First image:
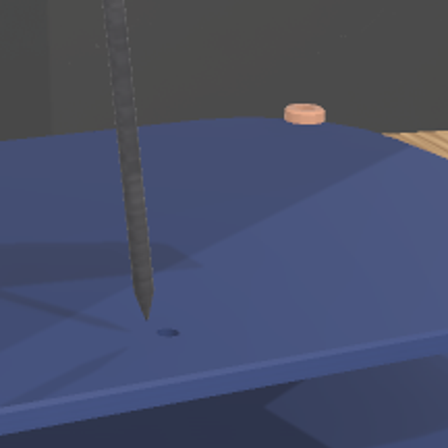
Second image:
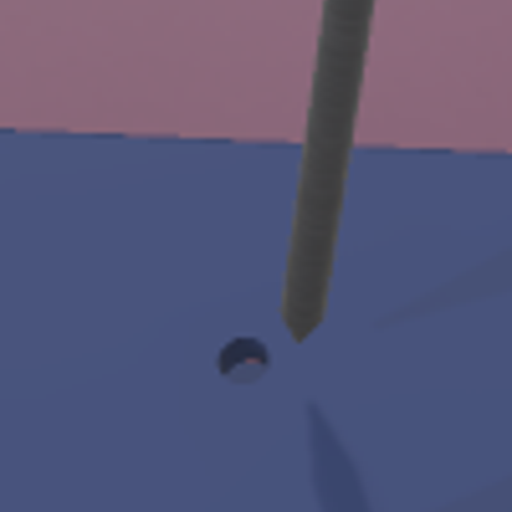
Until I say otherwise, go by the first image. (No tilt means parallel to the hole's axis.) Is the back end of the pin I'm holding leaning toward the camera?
Yes.

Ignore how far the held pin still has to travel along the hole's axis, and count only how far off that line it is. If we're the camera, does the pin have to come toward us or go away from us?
away from us

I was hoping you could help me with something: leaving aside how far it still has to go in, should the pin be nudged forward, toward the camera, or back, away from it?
back

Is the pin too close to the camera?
Yes.

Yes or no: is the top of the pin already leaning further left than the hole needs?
yes

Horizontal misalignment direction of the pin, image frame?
left

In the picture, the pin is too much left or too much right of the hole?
Too much left

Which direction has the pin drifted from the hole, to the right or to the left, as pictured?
It has drifted to the left.
